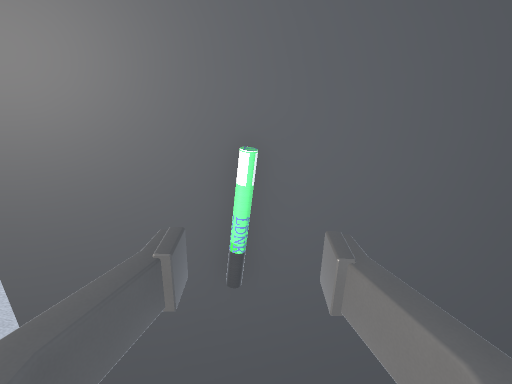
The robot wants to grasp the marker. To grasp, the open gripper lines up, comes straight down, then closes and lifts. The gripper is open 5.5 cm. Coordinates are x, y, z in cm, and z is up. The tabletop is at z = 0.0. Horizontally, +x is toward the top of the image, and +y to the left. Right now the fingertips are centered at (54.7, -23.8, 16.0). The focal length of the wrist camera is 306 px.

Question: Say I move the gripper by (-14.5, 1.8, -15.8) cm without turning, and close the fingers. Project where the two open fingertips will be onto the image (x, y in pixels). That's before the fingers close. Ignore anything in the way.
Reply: (213, 292) and (265, 293)

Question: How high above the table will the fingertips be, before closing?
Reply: 0.2 cm

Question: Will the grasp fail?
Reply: Yes.

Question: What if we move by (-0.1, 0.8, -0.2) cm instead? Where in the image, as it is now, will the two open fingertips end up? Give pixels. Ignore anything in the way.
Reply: (167, 251) and (300, 255)

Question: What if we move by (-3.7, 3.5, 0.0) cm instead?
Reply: (116, 324) and (238, 327)
